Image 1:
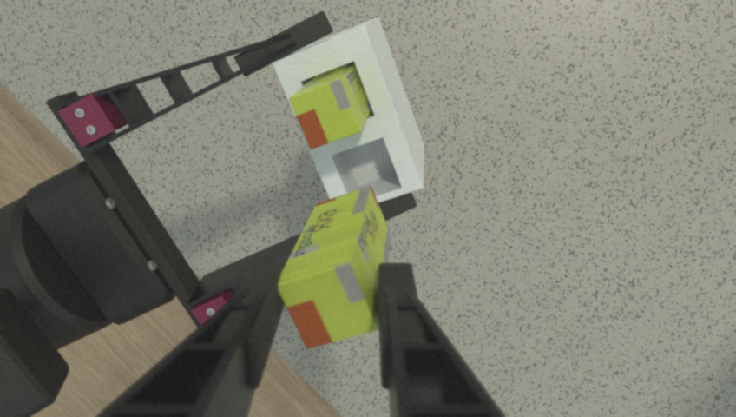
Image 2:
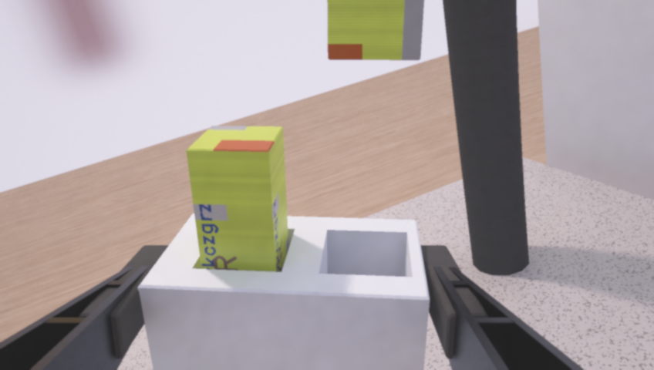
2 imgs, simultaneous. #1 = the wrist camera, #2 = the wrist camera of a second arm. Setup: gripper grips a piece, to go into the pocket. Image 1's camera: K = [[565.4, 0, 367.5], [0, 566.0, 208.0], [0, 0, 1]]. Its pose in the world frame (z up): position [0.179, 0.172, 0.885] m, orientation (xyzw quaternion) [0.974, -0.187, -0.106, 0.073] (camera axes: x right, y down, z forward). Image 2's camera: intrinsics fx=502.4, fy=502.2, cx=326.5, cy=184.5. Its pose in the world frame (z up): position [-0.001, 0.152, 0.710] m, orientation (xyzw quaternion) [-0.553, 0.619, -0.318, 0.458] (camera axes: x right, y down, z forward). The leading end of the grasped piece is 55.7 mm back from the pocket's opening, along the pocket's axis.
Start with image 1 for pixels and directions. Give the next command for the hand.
It's lined up and straight, so push it straight in.

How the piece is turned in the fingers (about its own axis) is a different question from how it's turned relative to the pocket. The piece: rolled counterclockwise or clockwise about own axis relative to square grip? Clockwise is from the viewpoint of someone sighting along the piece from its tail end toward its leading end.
counterclockwise

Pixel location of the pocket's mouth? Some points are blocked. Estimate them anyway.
(366, 171)

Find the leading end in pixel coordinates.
(354, 220)

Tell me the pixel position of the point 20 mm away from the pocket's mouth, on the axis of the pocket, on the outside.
(362, 186)

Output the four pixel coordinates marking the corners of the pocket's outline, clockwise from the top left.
(331, 155), (382, 137), (402, 187), (351, 204)

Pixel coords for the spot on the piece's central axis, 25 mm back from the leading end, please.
(345, 250)

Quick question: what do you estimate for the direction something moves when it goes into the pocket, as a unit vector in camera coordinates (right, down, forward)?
[0.10, -0.36, 0.93]

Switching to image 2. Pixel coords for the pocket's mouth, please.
(366, 251)

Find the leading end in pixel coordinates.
(373, 53)

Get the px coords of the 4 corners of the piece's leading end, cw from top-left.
(334, 47), (413, 47), (420, 60), (327, 60)

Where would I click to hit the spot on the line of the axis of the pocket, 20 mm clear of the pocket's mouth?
(367, 187)

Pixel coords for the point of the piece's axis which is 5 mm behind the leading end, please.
(374, 32)

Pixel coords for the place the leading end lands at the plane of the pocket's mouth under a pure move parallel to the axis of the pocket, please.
(369, 249)

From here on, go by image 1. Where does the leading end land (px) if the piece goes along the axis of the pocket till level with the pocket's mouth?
(369, 172)

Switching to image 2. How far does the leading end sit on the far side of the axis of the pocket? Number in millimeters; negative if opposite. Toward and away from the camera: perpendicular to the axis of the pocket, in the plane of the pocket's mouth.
+1

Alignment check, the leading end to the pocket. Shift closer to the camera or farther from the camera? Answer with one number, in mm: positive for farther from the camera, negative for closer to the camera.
-1
